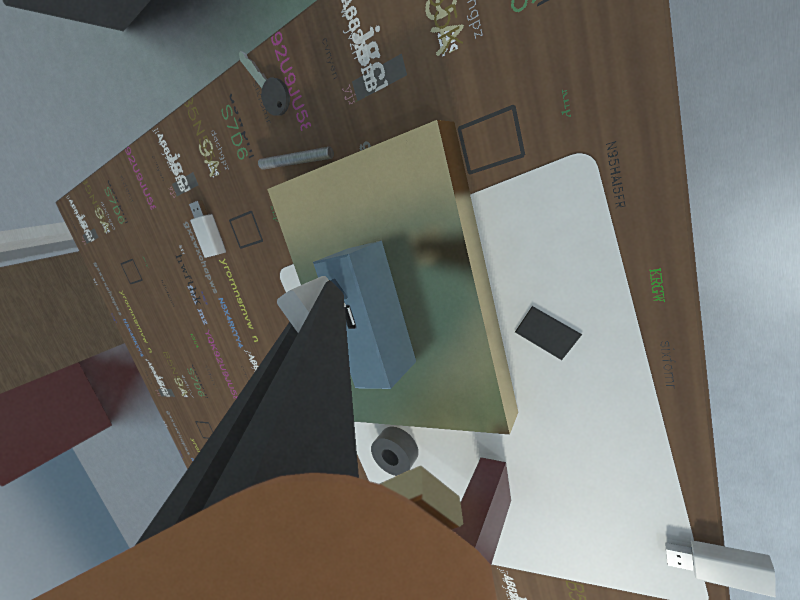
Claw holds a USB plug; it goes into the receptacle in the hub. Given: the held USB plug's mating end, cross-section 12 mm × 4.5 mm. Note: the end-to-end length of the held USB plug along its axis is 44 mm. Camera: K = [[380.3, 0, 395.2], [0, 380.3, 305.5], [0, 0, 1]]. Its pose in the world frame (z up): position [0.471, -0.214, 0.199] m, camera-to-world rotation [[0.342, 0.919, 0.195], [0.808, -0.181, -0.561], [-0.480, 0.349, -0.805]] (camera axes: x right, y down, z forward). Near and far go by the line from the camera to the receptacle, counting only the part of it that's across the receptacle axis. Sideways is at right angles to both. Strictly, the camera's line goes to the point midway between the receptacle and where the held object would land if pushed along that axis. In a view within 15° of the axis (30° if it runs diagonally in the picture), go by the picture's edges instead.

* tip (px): (338, 289)
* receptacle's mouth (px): (348, 317)
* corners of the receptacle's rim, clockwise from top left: (341, 306), (348, 305), (356, 327), (348, 328)
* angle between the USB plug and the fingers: 23 degrees
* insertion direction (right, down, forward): [0.48, -0.35, 0.80]
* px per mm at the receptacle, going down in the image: 1.9
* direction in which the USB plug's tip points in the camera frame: [0.25, -0.26, 0.93]
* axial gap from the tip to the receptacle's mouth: 1 mm
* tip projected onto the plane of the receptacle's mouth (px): (339, 289)
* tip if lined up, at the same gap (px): (347, 317)
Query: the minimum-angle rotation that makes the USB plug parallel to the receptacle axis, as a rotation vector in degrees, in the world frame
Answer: [16, 2, 0]
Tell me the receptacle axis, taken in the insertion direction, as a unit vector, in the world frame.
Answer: [0.00, 0.00, -1.00]
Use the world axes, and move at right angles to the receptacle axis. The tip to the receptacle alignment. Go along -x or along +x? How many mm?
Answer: +x, 15 mm
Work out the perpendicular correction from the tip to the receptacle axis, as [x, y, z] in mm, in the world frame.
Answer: [15.4, -1.1, 0.0]
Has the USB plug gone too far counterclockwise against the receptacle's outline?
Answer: Yes
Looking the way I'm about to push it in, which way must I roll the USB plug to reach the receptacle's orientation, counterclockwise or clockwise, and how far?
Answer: Clockwise, 21°.
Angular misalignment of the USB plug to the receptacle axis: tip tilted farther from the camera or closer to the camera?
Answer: farther
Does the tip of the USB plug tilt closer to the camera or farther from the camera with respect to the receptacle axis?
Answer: farther
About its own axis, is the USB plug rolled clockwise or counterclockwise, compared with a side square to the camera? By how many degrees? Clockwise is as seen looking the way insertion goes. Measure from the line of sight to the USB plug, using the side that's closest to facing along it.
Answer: counterclockwise, 5 degrees
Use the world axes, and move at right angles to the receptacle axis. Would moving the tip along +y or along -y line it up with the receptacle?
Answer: -y
